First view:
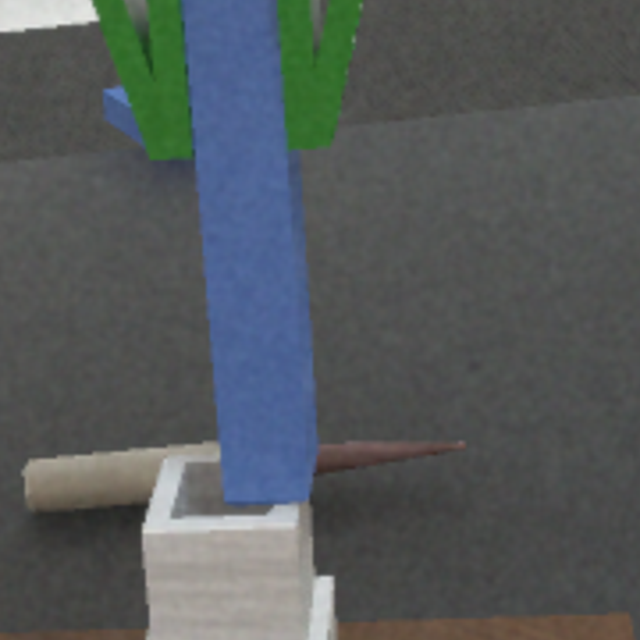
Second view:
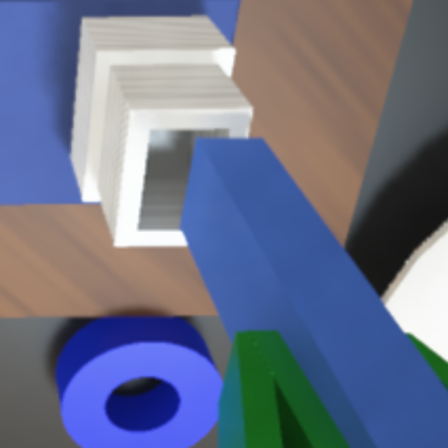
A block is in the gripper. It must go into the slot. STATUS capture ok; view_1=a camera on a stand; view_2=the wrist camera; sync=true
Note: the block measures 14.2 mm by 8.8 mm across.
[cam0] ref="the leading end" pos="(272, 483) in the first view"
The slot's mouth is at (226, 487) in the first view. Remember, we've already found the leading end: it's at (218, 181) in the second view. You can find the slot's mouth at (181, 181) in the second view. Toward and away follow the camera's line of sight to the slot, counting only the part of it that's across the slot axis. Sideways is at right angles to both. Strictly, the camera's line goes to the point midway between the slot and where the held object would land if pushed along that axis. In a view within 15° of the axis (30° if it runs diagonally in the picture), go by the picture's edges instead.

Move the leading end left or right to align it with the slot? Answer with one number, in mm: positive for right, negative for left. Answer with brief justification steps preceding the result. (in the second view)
Leading end at (218, 181), slot at (181, 181)
Gap along the axis ≈ 0.2 mm
Pushed straight in, it lands at (217, 180)
Its miss has a component of 32.5 px right
Scale that way ≈ 7.56 px/mm
Offset = 32.5 / 7.56 = 4.3 mm
Answer: -4.3

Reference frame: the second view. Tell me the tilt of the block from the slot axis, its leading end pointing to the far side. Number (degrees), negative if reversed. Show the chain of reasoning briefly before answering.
If it were straight, the block would be seen about 34° from end-on
It's seen about 33° from end-on
Its tail end leans 34 - 33 = 1° to the near side, so its leading end points to the far side
Answer: 1

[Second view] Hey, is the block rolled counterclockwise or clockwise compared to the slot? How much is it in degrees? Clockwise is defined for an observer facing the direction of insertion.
clockwise, 1 deg

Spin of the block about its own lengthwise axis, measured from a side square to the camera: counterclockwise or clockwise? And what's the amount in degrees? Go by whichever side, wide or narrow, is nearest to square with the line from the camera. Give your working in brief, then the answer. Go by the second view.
Across its leading end, its midline runs from (192, 181) to (244, 181)
Square to the camera, that would run from (194, 194) to (242, 168)
So it's rolled about 35° clockwise
Answer: clockwise, 35 deg
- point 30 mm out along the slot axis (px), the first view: (205, 213)
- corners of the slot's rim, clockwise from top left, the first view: (184, 462), (281, 458), (271, 514), (169, 518)
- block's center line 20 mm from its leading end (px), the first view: (259, 302)
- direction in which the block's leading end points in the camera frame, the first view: [0.13, 0.89, 0.43]
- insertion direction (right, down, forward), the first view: [0.12, 0.89, 0.44]
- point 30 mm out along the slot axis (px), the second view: (247, 314)
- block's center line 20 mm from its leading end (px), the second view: (264, 261)
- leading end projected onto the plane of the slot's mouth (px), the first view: (272, 485)

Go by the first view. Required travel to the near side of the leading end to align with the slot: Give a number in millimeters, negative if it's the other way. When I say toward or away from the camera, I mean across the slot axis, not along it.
-0.4
